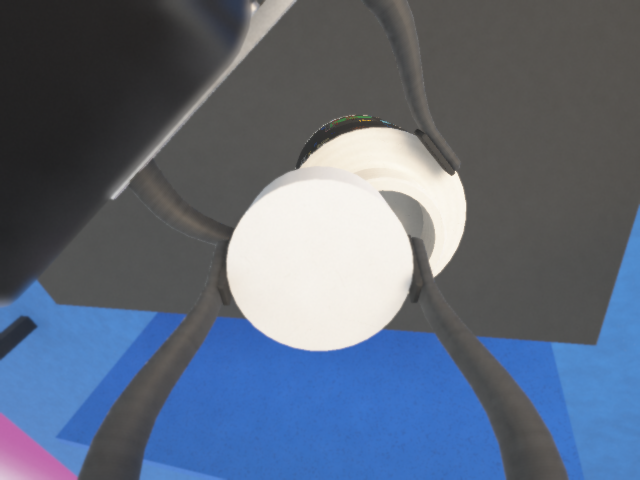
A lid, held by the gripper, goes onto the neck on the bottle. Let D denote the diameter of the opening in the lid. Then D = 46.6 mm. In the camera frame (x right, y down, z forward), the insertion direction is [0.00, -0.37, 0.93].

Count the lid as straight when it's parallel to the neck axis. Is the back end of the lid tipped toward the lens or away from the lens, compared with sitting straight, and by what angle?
Toward the lens, 2°
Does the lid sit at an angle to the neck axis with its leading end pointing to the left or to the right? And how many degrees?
1° left
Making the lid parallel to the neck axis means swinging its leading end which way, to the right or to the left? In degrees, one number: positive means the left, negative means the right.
-1
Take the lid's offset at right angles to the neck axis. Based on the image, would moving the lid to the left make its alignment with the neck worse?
Yes
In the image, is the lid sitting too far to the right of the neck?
No
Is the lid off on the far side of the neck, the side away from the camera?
No
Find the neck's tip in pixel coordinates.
[381, 242]
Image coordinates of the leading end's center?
[319, 242]
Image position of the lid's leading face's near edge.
[302, 167]
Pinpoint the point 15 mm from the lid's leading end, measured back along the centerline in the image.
[319, 259]
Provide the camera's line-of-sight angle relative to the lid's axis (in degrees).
20
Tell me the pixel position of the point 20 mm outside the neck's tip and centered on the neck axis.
[392, 267]
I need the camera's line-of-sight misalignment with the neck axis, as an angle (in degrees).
24
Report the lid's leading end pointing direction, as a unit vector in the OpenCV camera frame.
[0.00, -0.33, 0.94]
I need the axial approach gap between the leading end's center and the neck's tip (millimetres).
3.6
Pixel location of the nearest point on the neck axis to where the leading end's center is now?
[383, 246]
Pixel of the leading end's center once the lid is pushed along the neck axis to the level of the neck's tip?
[319, 238]
